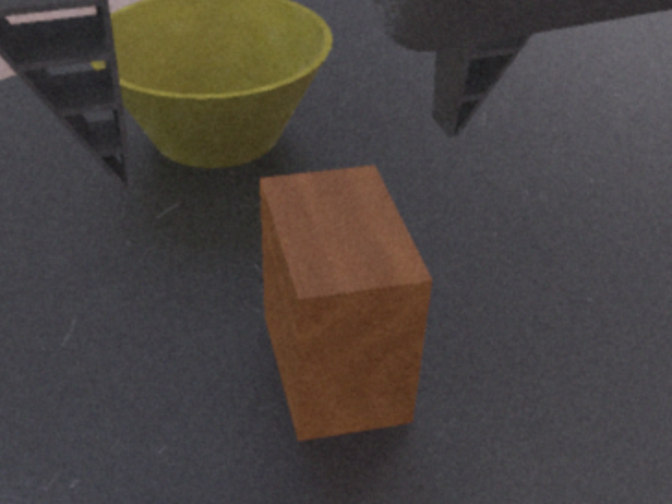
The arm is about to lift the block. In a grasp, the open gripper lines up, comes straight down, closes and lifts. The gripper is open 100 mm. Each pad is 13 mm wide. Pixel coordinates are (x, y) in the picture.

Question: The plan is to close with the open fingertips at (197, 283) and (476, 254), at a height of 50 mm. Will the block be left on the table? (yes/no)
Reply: no
